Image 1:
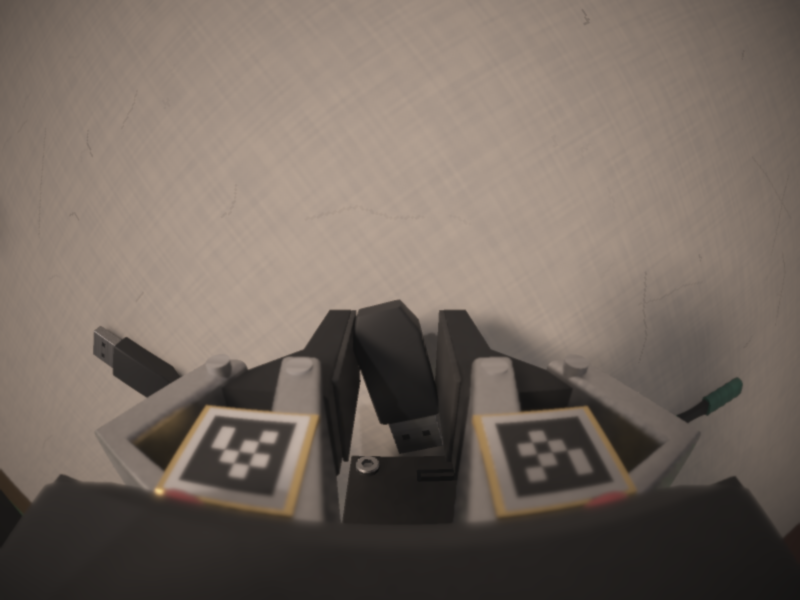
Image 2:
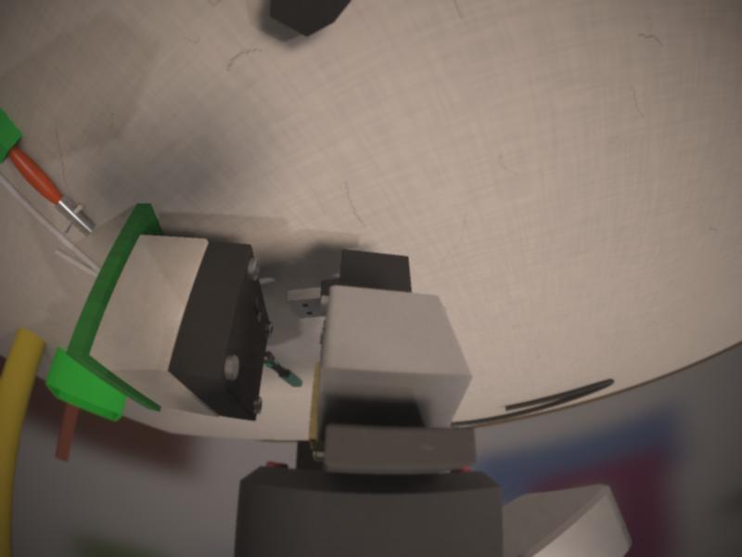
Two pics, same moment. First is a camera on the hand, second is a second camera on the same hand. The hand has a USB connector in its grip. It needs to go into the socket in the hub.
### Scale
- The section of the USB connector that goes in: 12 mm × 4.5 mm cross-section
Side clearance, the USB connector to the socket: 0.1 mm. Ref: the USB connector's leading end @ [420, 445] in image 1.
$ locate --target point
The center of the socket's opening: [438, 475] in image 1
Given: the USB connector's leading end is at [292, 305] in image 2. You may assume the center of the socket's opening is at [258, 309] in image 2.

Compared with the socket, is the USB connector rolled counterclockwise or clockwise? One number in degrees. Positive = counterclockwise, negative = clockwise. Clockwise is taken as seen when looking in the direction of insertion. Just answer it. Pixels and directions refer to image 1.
0

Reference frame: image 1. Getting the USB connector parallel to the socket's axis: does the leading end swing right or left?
left

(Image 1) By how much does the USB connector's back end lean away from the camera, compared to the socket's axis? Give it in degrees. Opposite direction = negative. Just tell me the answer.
1

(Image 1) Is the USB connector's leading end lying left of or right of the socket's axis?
left
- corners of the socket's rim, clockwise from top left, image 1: [416, 469], [457, 468], [459, 480], [417, 481]
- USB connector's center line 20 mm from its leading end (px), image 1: [402, 385]
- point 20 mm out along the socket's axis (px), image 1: [442, 425]
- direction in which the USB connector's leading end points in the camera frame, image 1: [0.25, 0.92, 0.31]
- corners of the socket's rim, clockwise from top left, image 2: [256, 295], [261, 312], [259, 323], [254, 306]
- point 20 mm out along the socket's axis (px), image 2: [312, 314]
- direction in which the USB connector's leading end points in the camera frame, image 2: [-0.99, 0.11, 0.07]
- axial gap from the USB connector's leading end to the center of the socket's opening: 13 mm
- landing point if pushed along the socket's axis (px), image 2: [255, 301]
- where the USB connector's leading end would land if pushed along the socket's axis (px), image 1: [419, 475]

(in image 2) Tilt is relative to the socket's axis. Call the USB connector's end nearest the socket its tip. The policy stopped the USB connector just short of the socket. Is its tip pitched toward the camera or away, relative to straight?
Its tip is pitched away from the camera.

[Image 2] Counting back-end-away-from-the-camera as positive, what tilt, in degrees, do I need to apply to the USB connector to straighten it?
11 degrees
